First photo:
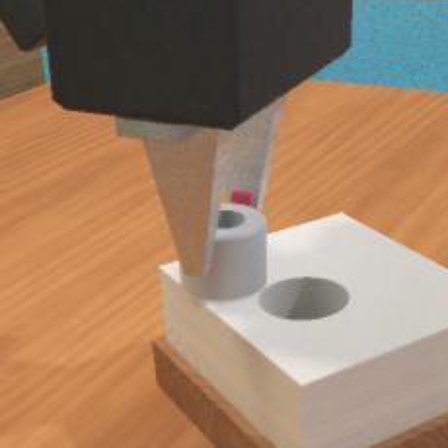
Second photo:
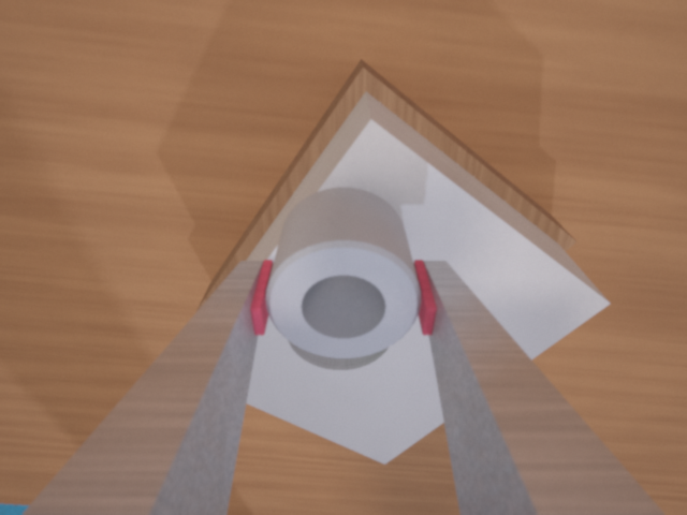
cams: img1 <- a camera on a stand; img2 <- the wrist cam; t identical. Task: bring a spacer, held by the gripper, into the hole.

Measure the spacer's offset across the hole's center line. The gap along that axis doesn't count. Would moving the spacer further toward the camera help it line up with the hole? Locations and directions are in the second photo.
No

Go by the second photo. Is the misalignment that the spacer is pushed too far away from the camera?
No

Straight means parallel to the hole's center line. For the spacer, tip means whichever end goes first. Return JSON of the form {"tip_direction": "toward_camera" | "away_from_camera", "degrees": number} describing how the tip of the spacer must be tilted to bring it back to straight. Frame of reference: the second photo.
{"tip_direction": "away_from_camera", "degrees": 2.2}

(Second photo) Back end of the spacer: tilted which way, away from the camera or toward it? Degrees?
Away from the camera, 2.2°

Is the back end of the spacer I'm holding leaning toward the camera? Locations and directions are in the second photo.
No.
